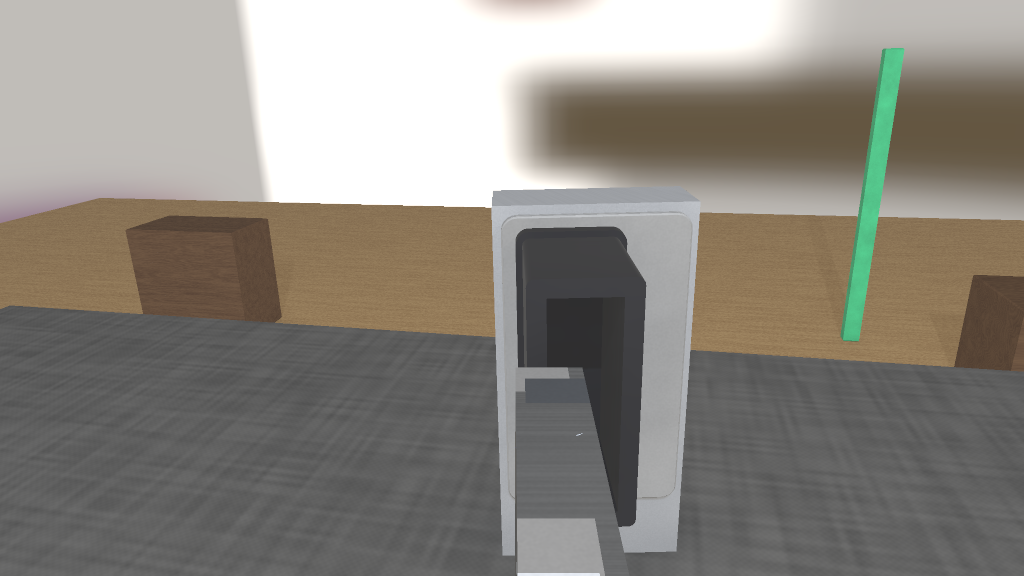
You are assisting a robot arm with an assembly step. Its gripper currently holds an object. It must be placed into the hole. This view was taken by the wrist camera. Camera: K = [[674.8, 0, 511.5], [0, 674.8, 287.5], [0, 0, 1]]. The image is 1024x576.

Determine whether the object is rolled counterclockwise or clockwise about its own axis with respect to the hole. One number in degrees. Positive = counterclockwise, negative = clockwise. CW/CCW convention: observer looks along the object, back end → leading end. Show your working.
Across its leading end, its midline runs from (518, 473) to (574, 473)
Matched to the hole, that would run from (518, 474) to (574, 473)
So it's rolled about 1° clockwise
Answer: -1
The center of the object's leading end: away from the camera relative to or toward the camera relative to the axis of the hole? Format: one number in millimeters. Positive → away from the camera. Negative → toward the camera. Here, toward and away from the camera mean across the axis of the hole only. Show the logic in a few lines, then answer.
Leading end at (546, 473), hole at (584, 411)
Gap along the axis ≈ 11.1 mm
Pushed straight in, it lands at (544, 449)
Its miss has a component of 31.9 px away from the camera
Scale that way ≈ 3.32 px/mm
Offset = 31.9 / 3.32 = 9.6 mm
Answer: 9.6
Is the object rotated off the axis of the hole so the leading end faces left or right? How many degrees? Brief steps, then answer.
Leading end at (546, 473)
30 mm back along its center line: (553, 557)
If it were straight, that would be at (554, 557)
The difference has a component of 1.1 px left
At about 4.78 px/mm, that's 1.1 / 4.78 = 0.2 mm
Its back end leans asin(0.2 / 30) = 0° that way
Answer: 0°
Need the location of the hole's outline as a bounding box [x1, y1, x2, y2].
[546, 296, 625, 513]
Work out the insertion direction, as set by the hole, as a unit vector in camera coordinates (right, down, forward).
[-0.01, -0.32, 0.95]
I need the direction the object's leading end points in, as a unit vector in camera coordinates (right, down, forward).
[0.00, -0.32, 0.95]
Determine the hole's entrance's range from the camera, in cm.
18.0 cm
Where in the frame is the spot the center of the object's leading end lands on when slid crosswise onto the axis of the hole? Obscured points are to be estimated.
(589, 433)
